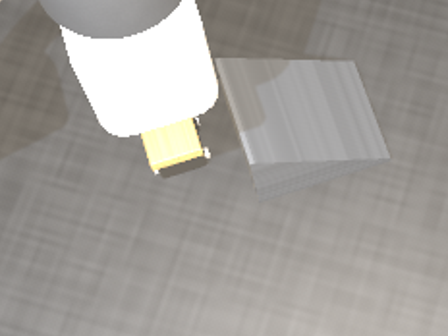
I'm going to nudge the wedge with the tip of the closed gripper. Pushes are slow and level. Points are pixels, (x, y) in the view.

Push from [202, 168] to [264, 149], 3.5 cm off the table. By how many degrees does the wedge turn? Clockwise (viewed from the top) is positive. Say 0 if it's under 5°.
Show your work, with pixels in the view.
In the view, it goes mostly right.
The center of mass is at [286, 124]. Projected to the push's height, it's at [283, 105].
The push's line passes below the center of mass.
Pushing right, below the center of mass, turns it counterclockwise.
Answer: -13
